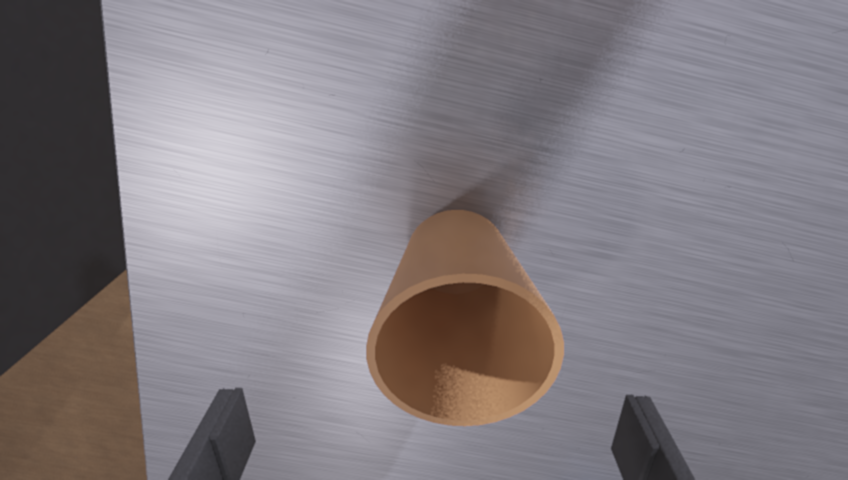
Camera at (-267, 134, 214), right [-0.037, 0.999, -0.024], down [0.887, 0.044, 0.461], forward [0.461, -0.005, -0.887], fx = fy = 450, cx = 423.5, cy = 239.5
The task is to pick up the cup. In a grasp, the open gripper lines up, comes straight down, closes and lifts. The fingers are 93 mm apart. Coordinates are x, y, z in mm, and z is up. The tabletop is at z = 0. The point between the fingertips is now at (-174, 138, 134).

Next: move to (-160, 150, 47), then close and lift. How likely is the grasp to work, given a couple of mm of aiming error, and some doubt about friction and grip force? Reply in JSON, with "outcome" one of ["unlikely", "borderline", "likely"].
{"outcome": "likely"}

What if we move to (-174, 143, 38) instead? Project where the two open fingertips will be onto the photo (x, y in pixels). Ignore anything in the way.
(340, 242) and (550, 244)

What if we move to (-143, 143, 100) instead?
(312, 400) and (577, 405)

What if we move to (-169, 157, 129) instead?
(329, 416) and (675, 423)
